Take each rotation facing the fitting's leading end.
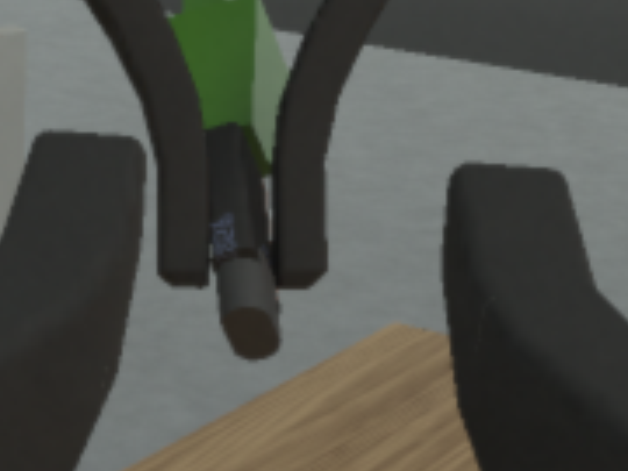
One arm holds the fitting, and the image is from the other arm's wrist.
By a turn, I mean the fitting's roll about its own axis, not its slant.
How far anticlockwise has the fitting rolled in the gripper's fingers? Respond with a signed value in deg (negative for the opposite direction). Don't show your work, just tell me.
21
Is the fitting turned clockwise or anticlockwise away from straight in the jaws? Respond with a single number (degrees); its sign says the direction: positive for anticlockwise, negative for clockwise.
21
